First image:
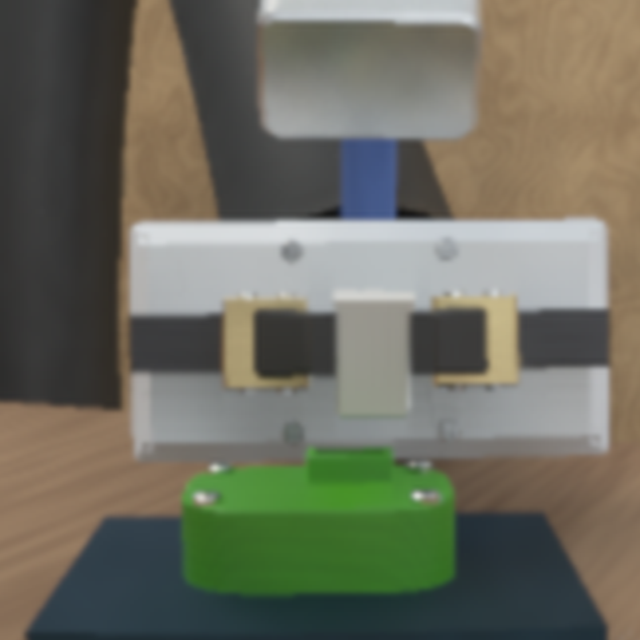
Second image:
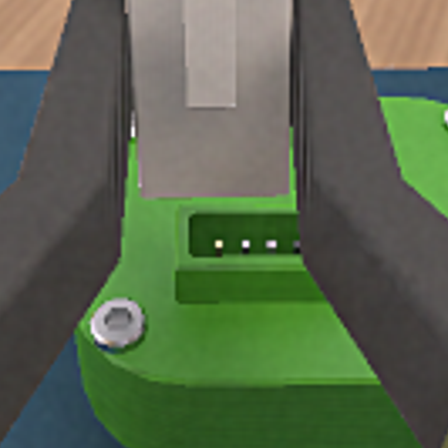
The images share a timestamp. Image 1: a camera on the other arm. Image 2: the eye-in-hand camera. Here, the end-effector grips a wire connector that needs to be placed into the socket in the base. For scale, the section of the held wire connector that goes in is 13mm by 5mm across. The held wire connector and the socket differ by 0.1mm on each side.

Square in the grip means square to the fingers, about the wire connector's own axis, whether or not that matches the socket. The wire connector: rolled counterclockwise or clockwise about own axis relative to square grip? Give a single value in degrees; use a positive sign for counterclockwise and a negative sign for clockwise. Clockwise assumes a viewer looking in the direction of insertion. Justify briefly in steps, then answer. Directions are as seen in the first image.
Across its bottom, its midline runs from (336,411) to (407,412)
Square in the fingers, that would run from (336,411) to (407,412)
So it's rolled about 0°
Final answer: 0
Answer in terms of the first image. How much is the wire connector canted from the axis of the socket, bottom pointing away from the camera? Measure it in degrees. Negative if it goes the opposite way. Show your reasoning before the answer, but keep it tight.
If it were straight, the wire connector would be seen about 81° from end-on
It's seen about 69° from end-on
Its upper end leans 81 - 69 = 12° towards the camera, so its bottom points away from the camera
Final answer: 12
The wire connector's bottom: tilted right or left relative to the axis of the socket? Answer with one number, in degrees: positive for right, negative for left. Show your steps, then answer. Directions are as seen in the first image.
Bottom at (372,411)
20 mm back along its center line: (373,307)
If it were straight, that would be at (371,302)
The difference has a component of 1.9 px right
At about 5.53 px/mm, that's 1.9 / 5.53 = 0.3 mm
Its upper end leans asin(0.3 / 20) = 1° that way, so its bottom points left
Final answer: -1
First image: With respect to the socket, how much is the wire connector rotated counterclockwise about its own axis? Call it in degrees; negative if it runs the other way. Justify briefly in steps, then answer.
Across its bottom, its midline runs from (336,411) to (407,412)
Matched to the socket, that would run from (336,411) to (407,412)
So it's rolled about 0°
Final answer: 0
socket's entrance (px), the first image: (349,451)
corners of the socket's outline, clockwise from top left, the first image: (314,448), (385,448), (385,453), (313,454)
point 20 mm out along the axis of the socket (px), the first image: (348,342)
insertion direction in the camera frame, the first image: [-0.01, 0.99, 0.10]
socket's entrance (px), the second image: (259,233)
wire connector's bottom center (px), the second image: (214,182)
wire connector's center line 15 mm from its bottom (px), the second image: (210,32)
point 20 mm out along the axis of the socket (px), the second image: (265,73)
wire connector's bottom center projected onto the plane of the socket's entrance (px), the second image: (214,235)
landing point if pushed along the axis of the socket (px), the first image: (372,450)
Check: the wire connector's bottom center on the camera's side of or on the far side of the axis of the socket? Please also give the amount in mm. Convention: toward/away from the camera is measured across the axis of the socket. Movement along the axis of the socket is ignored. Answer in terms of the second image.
camera's side, 0.3 mm
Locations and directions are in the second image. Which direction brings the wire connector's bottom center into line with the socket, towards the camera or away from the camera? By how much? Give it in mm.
away, 0.3 mm
